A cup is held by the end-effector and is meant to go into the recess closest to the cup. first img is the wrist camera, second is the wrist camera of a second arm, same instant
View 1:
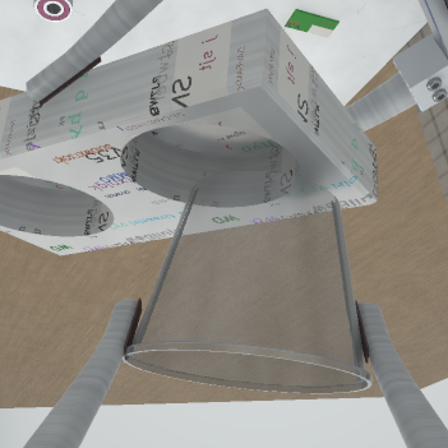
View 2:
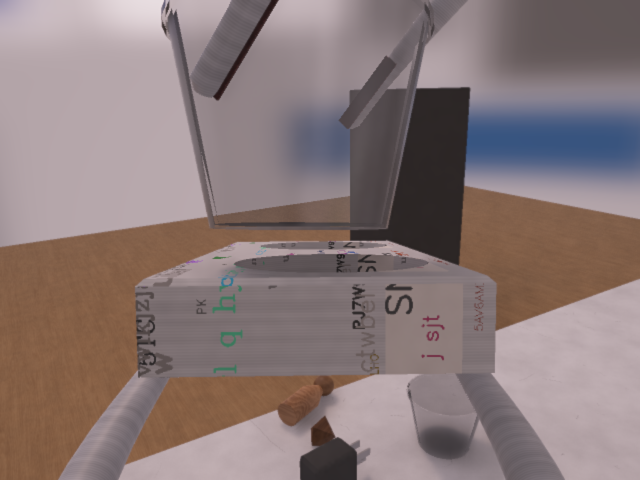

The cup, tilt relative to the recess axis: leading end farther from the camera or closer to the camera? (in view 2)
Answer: closer
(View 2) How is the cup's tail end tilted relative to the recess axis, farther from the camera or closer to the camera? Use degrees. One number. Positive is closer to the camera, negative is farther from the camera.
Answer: -3
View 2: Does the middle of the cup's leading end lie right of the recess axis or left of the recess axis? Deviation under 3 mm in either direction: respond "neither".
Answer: left
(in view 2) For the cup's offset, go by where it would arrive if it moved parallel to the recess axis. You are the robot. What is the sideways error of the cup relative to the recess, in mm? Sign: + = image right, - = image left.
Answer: -8.9 mm
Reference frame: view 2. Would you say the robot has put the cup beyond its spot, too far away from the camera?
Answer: No
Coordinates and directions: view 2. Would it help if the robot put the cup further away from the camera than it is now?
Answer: Yes
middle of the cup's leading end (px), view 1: (264, 204)
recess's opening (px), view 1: (211, 171)
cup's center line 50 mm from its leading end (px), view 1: (247, 364)
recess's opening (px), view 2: (330, 261)
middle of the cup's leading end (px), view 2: (299, 228)
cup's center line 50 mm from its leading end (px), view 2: (299, 40)
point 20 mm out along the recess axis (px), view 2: (330, 194)
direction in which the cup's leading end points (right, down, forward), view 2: [0.00, 1.00, 0.02]
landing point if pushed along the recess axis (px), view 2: (299, 267)
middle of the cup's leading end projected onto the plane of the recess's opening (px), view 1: (266, 174)
